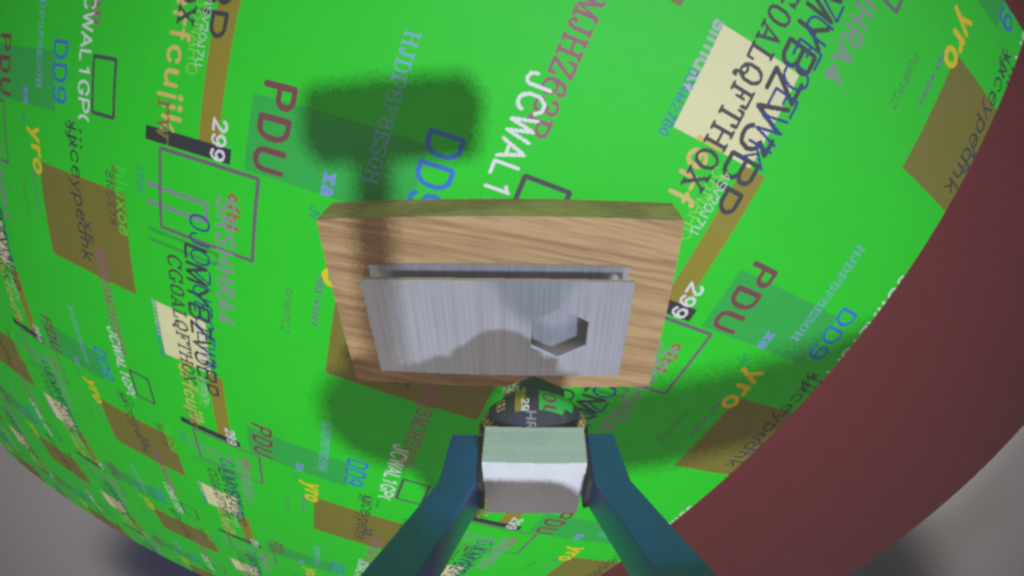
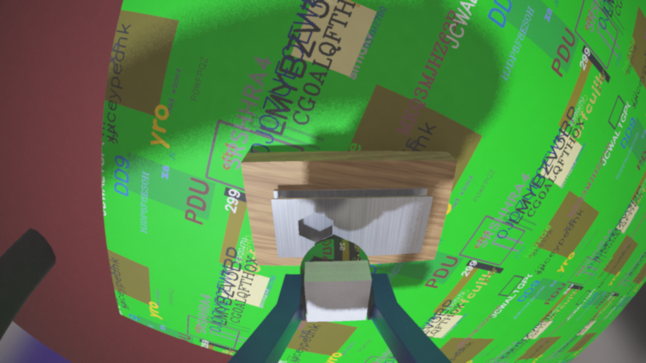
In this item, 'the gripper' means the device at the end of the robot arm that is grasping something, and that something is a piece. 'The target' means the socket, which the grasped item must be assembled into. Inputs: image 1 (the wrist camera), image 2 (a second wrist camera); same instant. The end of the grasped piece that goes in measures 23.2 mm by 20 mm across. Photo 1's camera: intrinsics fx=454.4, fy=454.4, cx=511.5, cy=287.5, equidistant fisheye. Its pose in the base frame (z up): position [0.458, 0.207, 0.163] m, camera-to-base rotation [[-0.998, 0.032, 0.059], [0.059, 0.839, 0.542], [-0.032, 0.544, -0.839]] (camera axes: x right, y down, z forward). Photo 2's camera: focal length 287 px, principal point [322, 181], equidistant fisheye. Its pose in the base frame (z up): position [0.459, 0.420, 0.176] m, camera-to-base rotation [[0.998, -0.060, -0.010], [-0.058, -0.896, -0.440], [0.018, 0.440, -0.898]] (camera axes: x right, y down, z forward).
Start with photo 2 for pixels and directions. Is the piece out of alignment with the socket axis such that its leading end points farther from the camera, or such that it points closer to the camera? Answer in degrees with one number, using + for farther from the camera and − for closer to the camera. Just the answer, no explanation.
0.0
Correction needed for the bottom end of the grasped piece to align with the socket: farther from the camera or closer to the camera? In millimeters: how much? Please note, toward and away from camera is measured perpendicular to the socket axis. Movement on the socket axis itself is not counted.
farther, 5.2 mm
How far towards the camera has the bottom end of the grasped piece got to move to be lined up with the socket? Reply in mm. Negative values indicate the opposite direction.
-5.2
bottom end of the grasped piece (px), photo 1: [533, 398]
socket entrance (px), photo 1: [559, 334]
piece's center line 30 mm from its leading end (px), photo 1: [533, 471]
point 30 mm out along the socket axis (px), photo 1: [563, 392]
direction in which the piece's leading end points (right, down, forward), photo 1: [0.03, -0.54, 0.84]
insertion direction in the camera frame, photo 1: [0.03, -0.54, 0.84]
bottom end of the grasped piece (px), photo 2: [333, 250]
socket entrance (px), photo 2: [315, 228]
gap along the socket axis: 28.1 mm
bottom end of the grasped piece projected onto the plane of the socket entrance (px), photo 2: [331, 221]
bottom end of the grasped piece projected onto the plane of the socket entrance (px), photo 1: [533, 345]
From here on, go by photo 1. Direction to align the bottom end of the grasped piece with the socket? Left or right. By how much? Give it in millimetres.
right, 10.2 mm
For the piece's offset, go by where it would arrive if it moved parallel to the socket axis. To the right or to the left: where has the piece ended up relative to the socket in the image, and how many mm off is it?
To the left, 10.2 mm
